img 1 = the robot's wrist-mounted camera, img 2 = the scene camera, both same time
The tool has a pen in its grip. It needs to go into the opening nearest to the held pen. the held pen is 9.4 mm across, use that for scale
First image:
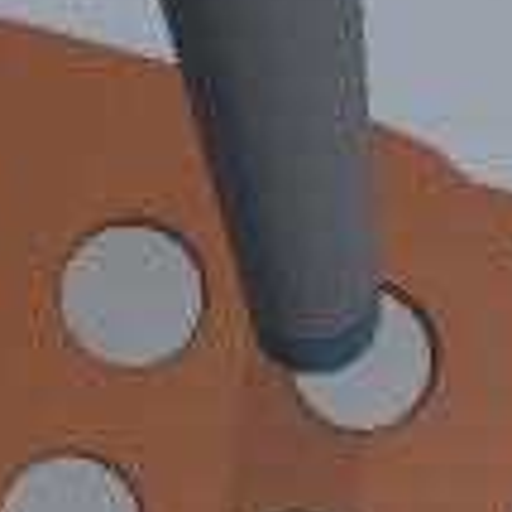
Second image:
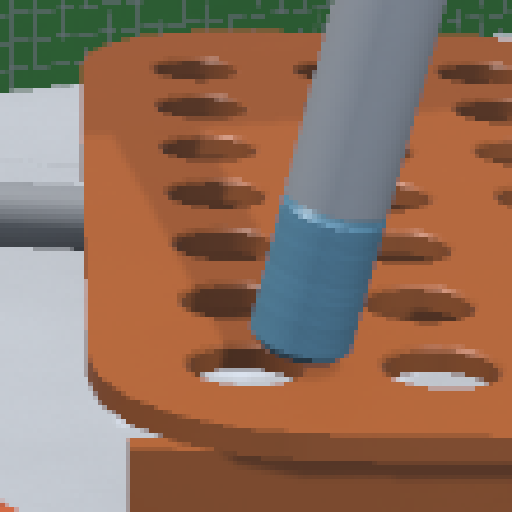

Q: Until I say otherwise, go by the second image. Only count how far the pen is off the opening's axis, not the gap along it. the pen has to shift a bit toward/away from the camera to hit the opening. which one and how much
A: away, 1.3 mm
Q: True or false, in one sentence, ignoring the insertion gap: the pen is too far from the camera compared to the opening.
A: False, it is not too far from the camera.
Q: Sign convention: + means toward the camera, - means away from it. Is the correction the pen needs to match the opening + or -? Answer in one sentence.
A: The correction is -.
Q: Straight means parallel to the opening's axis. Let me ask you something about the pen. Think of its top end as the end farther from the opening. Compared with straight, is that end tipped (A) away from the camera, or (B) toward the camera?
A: B
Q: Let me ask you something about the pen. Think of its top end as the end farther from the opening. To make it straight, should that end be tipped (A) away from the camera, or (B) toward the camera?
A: A
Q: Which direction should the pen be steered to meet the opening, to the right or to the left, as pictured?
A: It should be steered to the left.
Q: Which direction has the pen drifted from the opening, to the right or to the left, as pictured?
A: It has drifted to the right.
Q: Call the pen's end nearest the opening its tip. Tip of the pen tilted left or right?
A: Left
